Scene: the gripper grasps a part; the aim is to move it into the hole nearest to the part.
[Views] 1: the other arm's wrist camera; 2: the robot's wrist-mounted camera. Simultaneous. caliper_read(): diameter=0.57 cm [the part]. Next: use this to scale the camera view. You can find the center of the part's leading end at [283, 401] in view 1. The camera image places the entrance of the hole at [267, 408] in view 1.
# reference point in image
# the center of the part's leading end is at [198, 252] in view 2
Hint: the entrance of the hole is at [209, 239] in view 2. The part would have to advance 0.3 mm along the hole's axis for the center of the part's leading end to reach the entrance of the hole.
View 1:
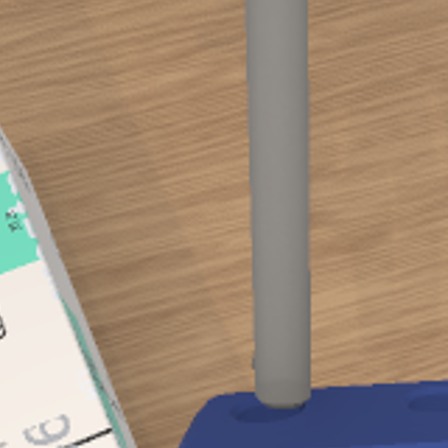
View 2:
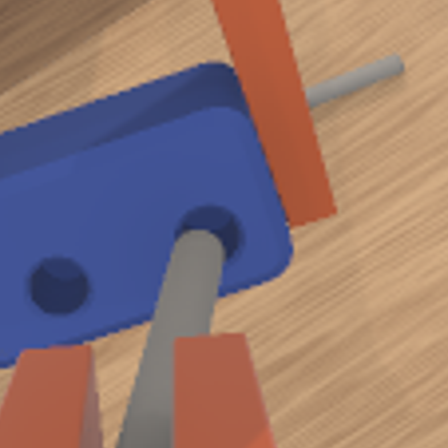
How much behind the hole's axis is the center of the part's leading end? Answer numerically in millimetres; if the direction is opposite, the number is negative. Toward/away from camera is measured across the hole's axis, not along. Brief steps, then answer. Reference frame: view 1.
View 1: tip at [283, 401], hole at [267, 408]
View 2: tip at [198, 252], hole at [209, 239]
Let g be the gap along the axis, d the offset away from view 1's camera, and s the offset to the right in view 1
s ≈ 1.7 mm
In view 1 it looks 0.5 mm out along the axis: 0.94 g + 0.33 d = 0.5
In view 2 it looks 1.3 mm out along the axis: 0.31 g + 0.87 d + 0.38 s = 1.3
Solving: g = 0.3 mm, d = 0.6 mm
So: 0.6
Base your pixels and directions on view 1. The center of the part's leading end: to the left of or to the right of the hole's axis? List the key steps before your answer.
Tip at [283, 401], hole at [267, 408]
Gap along the axis ≈ 0.3 mm
Pushed straight in, it lands at [283, 405]
Its miss has a component of 16.8 px to the right
Scale that way ≈ 9.79 px/mm
Offset = 16.8 / 9.79 = 1.7 mm
So: Right
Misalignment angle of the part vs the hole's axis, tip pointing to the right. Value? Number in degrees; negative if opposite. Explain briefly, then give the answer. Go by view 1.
Tip at [283, 401]
30 mm back along its center line: [278, 103]
If it were straight, that would be at [249, 103]
The difference has a component of 28.5 px to the right
At about 10.75 px/mm, that's 28.5 / 10.75 = 2.7 mm
Its back end leans asin(2.7 / 30) = 5° that way, so its tip points to the left
So: -5
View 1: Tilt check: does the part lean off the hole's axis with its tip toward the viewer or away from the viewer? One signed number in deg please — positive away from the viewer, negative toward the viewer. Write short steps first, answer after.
If it were straight, the part would be seen about 71° from end-on
It's seen about 69° from end-on
Its back end leans 71 - 69 = 2° toward the viewer, so its tip points away from the viewer
So: 2
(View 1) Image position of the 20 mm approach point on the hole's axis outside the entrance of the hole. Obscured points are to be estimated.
[244, 215]
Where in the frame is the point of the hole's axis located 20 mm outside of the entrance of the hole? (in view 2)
[214, 301]
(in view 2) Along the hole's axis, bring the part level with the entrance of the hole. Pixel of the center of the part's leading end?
[198, 251]
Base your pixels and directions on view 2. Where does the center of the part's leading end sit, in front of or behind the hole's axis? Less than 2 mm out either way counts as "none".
none
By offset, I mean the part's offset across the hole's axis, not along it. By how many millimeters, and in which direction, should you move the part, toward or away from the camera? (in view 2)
1.3 mm toward the camera
